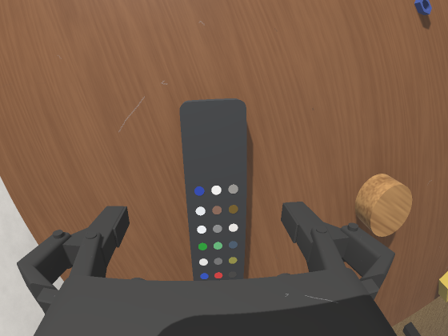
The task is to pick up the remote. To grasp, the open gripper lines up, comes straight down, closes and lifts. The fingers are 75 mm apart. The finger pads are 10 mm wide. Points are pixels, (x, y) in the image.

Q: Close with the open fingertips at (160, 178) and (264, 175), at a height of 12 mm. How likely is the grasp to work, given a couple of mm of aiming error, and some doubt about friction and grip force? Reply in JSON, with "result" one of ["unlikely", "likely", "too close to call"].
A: {"result": "likely"}
